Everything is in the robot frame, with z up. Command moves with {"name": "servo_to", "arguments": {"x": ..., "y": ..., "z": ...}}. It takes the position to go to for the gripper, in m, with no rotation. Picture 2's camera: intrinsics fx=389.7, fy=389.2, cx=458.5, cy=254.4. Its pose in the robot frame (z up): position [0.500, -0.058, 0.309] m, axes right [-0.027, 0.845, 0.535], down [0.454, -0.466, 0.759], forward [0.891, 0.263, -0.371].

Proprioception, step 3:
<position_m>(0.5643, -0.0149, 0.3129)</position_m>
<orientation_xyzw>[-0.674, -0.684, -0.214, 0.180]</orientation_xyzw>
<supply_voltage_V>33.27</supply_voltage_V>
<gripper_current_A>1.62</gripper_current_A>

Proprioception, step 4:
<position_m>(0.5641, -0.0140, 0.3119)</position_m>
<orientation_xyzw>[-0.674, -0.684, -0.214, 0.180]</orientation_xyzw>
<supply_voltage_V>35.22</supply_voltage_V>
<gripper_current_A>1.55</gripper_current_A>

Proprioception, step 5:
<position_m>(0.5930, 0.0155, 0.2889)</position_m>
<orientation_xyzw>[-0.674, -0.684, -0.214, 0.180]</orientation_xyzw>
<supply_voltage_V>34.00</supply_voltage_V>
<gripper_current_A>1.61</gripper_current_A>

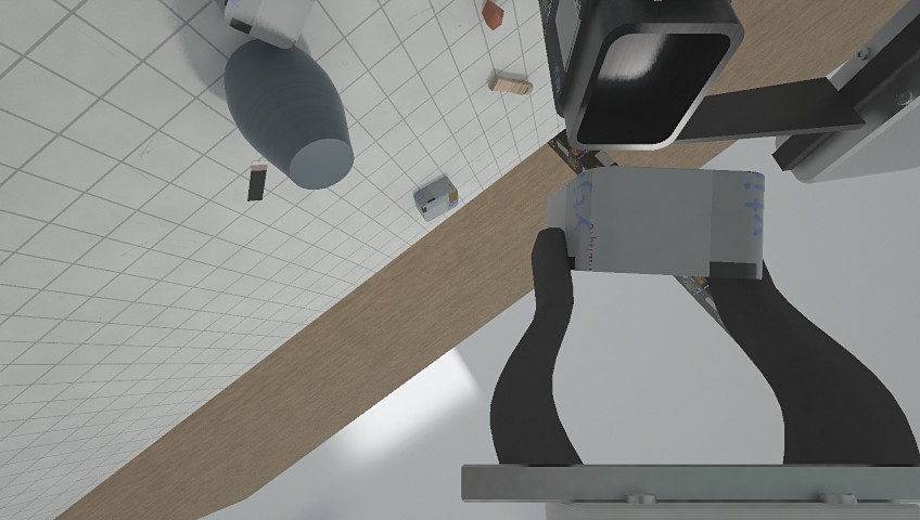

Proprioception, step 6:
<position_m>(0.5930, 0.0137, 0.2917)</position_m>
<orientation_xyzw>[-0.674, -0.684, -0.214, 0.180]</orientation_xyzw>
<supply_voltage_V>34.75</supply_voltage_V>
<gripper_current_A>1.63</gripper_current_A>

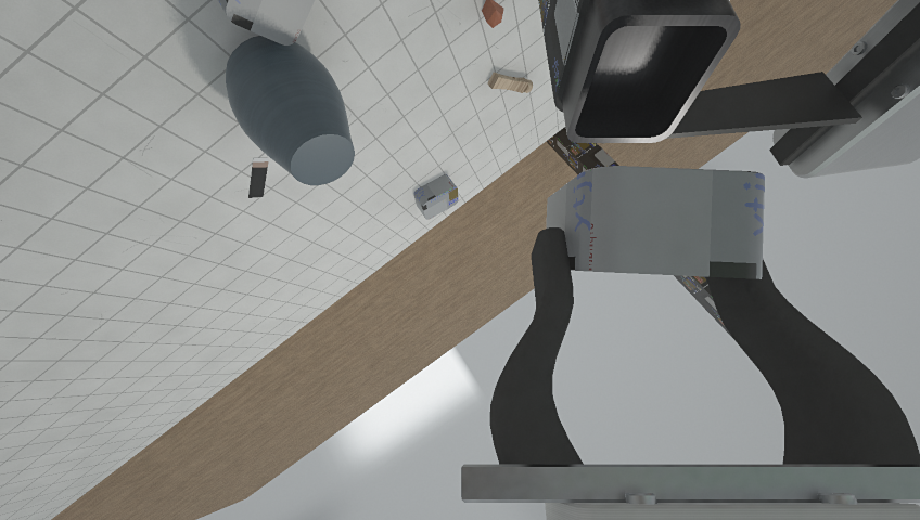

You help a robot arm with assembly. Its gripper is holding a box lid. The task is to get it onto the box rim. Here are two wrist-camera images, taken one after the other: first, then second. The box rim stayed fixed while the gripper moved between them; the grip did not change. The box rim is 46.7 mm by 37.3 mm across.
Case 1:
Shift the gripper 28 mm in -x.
{"name": "servo_to", "arguments": {"x": 0.5650, "y": 0.0137, "z": 0.2917}}
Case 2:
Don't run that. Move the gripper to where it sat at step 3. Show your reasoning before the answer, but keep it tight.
Now at (0.5930, 0.0137, 0.2917)
Move by (-0.0287, -0.0286, 0.0212)
x: 0.5930 - 0.0287 = 0.5643
y: 0.0137 - 0.0286 = -0.0149
z: 0.2917 + 0.0212 = 0.3129
Answer: {"name": "servo_to", "arguments": {"x": 0.5643, "y": -0.0149, "z": 0.3129}}
